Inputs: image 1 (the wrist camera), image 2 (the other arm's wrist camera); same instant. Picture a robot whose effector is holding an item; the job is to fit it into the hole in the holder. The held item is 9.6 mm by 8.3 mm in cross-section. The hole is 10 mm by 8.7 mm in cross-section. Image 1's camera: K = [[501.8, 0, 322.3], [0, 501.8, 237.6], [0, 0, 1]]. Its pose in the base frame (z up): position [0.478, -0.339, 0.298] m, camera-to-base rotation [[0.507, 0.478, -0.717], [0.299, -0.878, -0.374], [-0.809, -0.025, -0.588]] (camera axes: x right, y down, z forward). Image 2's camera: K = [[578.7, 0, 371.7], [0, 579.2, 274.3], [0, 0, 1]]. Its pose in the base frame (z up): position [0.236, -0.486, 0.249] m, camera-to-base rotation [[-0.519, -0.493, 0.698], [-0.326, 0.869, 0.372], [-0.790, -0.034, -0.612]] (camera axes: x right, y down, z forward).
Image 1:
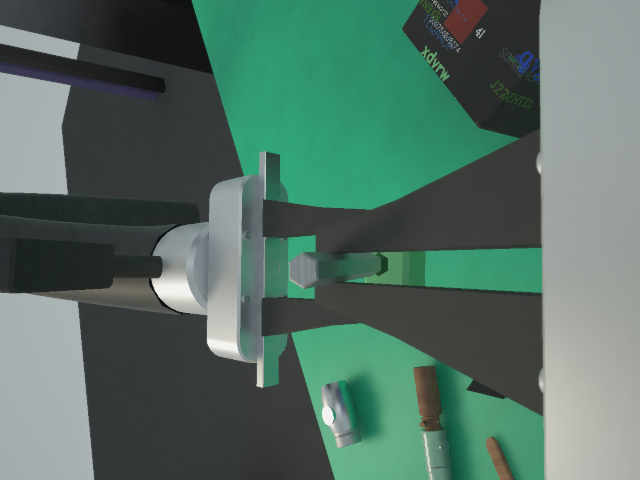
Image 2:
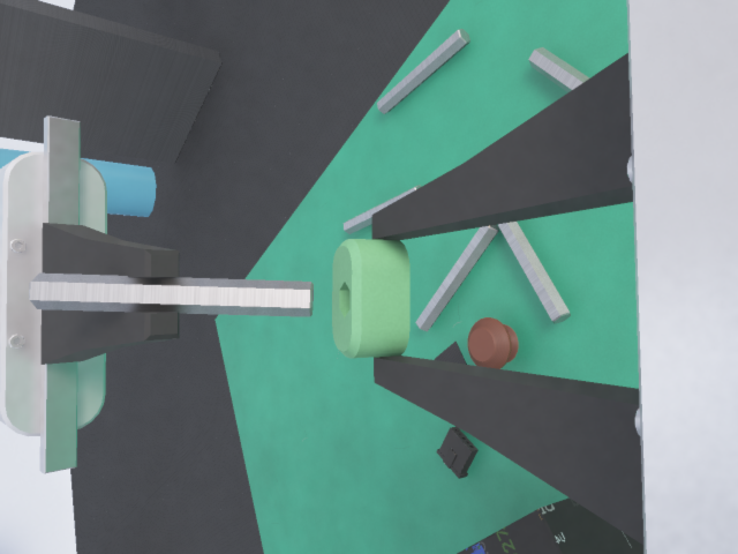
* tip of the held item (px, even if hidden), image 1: (371, 264)
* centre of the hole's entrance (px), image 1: (378, 264)
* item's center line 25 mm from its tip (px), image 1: (353, 265)
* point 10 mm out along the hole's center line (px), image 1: (365, 264)
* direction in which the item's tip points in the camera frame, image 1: [0.33, 0.03, 0.94]
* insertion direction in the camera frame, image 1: [0.61, 0.05, 0.79]
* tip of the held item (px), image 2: (312, 299)
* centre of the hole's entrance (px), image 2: (344, 299)
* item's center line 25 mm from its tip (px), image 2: (219, 296)
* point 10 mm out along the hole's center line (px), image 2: (309, 299)
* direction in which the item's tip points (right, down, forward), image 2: [1.00, 0.03, 0.06]
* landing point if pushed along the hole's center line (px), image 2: (342, 299)
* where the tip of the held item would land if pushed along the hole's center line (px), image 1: (382, 264)
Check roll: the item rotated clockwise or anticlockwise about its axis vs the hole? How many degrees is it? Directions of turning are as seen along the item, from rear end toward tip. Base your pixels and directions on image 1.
3° anticlockwise
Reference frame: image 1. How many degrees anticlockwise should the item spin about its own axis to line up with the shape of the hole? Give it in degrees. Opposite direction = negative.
-3
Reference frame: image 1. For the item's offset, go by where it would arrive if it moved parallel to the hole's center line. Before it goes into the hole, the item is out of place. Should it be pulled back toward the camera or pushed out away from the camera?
Pushed out
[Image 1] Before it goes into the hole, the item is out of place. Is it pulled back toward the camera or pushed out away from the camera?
Pulled back
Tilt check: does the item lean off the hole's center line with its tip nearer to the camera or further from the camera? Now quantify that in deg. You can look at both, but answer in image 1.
18° further
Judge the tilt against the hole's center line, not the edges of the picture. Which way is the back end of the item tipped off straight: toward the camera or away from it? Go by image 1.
The back end is tipped toward the camera.
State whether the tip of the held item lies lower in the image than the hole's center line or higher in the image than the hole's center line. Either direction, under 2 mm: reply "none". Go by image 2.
none
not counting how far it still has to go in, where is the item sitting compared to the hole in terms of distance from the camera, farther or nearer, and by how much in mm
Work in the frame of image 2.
farther, 1.6 mm
